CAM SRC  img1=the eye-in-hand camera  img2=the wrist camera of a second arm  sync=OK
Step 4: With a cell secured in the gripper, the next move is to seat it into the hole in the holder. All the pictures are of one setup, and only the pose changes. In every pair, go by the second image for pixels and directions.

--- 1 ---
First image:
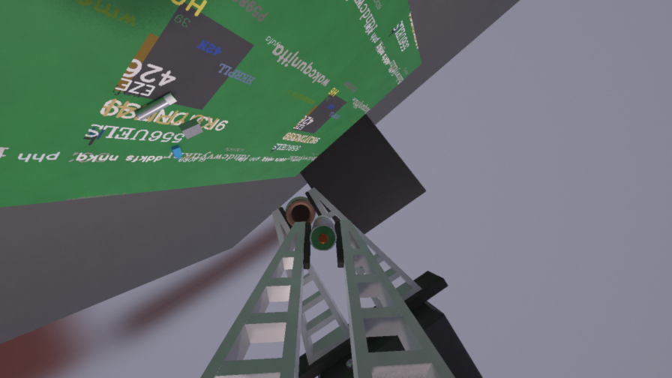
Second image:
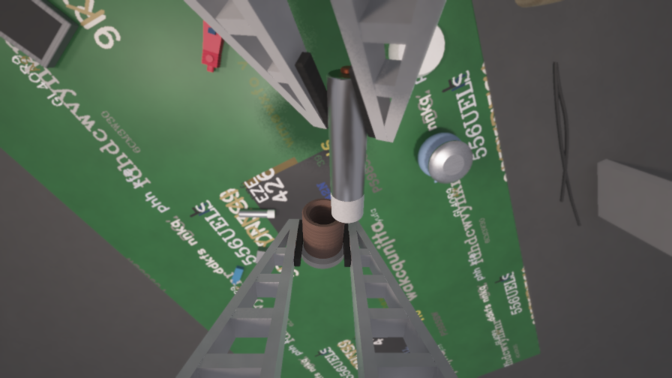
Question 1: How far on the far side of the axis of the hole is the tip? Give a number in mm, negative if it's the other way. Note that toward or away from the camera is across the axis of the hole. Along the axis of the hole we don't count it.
-10

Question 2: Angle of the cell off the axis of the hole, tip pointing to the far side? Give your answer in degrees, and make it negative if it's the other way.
-2
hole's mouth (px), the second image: x=323, y=211
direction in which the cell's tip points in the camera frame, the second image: [0.02, 0.81, 0.58]

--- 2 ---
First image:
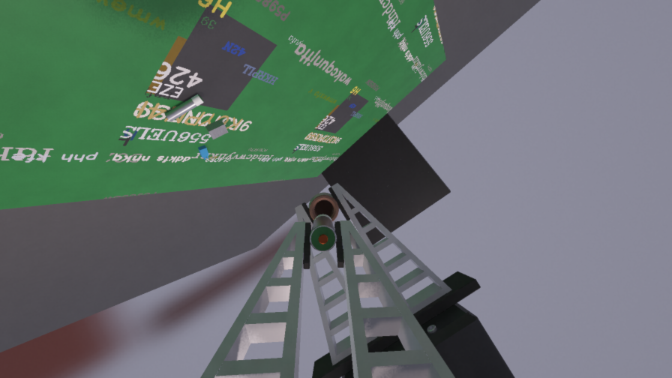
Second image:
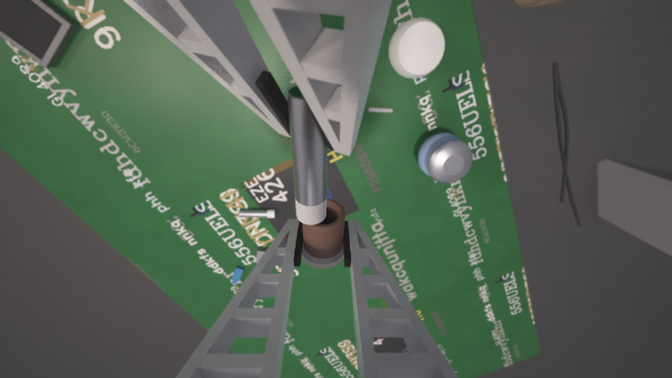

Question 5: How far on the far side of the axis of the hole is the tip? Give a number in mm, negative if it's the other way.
-6

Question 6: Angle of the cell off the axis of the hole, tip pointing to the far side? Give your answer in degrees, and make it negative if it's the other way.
1
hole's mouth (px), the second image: x=323, y=211
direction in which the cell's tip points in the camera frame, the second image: [-0.04, 0.78, 0.63]
